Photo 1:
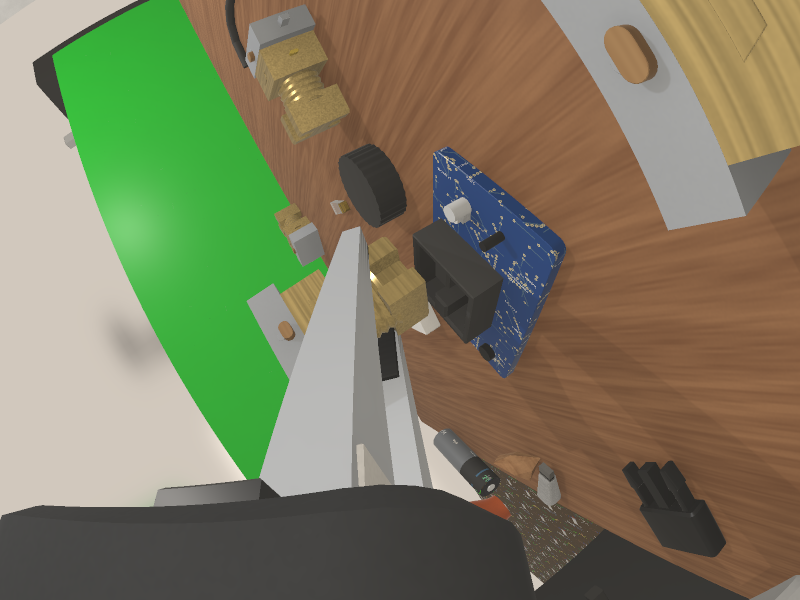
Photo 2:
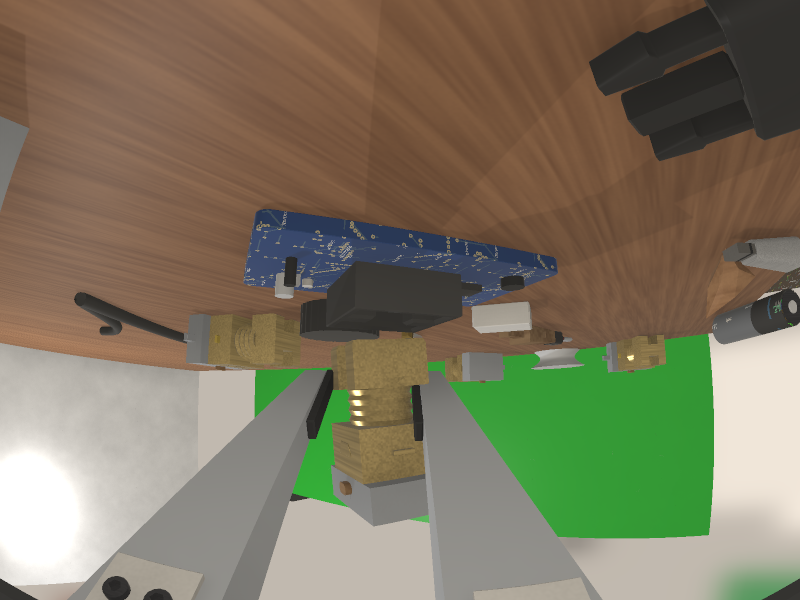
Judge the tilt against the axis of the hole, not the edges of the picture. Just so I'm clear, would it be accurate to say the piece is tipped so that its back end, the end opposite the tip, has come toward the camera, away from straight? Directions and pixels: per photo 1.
No
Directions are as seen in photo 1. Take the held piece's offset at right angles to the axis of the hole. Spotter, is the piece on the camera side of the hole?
No
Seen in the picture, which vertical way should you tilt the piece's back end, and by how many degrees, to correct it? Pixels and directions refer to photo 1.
Up, 1.9°
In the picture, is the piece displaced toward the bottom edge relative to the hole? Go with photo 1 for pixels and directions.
No
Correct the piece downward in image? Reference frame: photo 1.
Yes
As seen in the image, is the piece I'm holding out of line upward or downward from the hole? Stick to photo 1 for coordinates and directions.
upward
